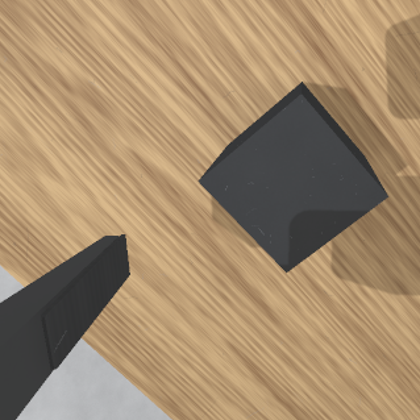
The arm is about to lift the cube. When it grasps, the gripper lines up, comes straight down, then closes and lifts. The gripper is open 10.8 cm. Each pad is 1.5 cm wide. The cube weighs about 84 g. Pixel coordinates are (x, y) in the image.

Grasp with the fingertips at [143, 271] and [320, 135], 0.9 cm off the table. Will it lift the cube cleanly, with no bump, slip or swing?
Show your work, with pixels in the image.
Way in: a finger hits the cube at [314, 142].
Answer: No.
